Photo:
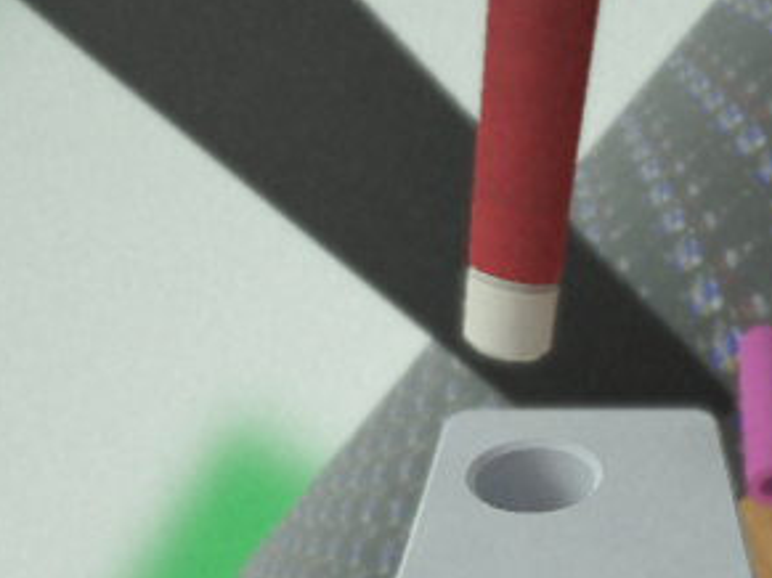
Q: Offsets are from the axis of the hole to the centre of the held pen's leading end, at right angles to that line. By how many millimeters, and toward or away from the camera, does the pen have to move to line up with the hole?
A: 3.0 mm away from the camera.
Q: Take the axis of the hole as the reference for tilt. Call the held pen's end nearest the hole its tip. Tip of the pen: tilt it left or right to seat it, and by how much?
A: Right by 12°
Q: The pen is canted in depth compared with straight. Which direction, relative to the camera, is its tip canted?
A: Toward the camera
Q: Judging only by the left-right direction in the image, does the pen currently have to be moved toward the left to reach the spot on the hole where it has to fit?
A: No
